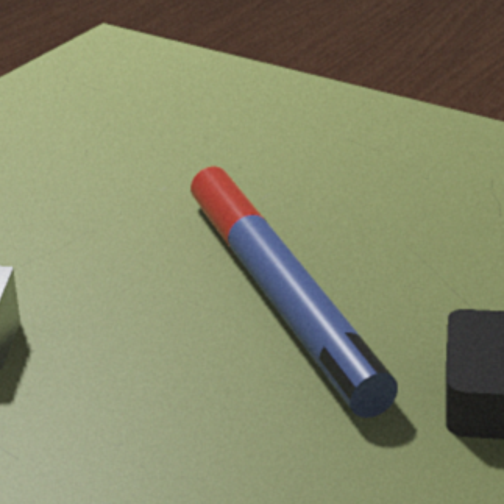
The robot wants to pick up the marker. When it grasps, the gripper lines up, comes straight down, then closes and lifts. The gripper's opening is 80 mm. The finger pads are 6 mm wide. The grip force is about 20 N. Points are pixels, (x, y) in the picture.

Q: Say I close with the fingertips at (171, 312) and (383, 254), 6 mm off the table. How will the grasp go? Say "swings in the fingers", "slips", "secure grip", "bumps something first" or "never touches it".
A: secure grip
